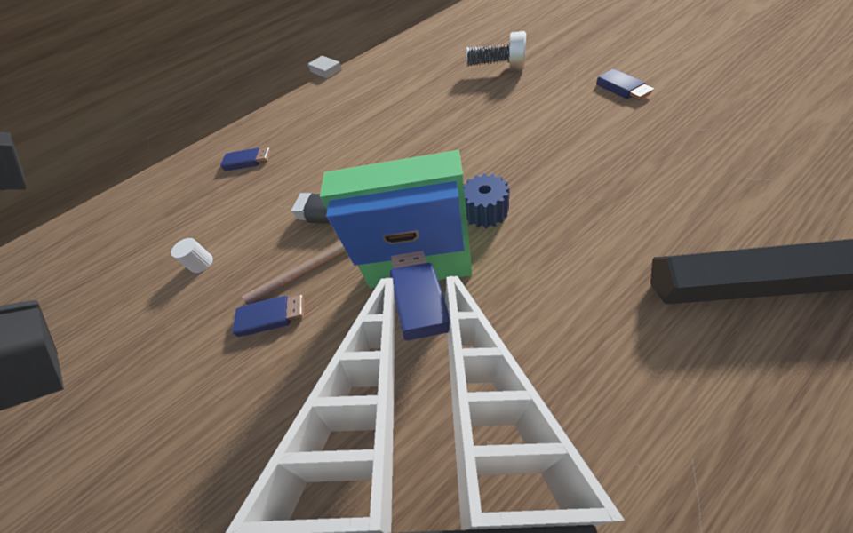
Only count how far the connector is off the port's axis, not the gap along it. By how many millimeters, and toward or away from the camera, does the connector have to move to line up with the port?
1 mm away from the camera.

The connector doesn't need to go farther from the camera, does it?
Yes, it does.

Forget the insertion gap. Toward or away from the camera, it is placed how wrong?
Too much toward the camera

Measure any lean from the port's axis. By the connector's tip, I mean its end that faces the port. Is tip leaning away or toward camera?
away

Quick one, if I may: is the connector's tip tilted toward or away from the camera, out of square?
Away

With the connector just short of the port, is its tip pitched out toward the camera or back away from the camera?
Back away from the camera

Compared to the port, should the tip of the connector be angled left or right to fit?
Right.

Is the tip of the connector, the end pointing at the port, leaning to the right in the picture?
No

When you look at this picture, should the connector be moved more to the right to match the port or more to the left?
left

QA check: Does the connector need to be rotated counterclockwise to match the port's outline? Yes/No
Yes

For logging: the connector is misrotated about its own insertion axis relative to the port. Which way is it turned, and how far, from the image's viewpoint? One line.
clockwise 9 degrees
